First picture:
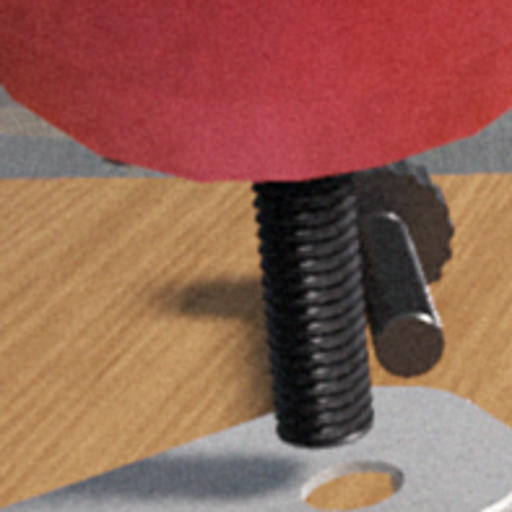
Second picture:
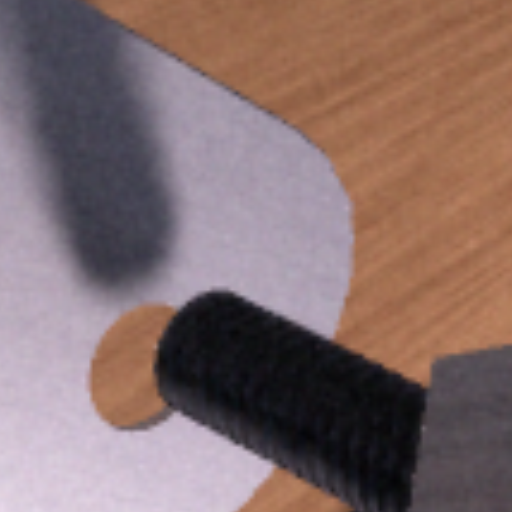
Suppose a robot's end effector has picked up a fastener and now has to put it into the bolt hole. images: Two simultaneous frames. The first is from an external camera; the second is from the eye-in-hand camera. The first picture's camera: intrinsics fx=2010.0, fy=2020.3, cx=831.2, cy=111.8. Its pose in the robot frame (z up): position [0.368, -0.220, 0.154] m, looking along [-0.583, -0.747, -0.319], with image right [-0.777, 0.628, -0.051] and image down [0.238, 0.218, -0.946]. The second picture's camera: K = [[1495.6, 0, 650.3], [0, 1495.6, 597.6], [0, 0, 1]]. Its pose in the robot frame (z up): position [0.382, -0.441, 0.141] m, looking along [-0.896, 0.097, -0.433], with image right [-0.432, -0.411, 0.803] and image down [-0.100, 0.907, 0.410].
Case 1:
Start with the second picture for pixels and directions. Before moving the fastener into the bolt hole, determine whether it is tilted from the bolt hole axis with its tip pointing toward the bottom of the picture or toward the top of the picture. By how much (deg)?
Up, 0.5°
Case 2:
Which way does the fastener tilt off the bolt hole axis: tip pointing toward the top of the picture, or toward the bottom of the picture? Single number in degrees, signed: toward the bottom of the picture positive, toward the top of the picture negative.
-0.5
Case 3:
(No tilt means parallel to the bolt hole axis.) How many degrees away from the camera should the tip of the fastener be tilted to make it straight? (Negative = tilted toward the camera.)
2.5°
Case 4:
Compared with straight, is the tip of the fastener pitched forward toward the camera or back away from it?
The tip is pitched forward toward the camera.
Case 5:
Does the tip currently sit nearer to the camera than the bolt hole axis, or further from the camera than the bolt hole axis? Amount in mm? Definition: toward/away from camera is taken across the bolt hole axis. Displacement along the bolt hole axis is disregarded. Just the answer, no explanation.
Nearer, 1.3 mm
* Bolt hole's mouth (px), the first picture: [353, 485]
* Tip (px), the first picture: [325, 429]
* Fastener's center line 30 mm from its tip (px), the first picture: [303, 194]
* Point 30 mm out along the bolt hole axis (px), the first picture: [320, 254]
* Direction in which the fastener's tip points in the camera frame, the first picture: [0.01, 0.95, 0.30]
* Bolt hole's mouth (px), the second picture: [146, 368]
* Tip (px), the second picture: [203, 351]
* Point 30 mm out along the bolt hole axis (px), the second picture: [387, 493]
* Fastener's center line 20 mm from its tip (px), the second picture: [372, 438]
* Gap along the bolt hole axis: 6.4 mm
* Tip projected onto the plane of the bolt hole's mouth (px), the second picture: [155, 327]
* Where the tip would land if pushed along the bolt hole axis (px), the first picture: [332, 476]
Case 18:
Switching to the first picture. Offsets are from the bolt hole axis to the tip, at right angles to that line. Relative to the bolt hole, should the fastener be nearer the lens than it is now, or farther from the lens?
Nearer
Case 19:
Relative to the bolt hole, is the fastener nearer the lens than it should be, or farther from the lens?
Farther
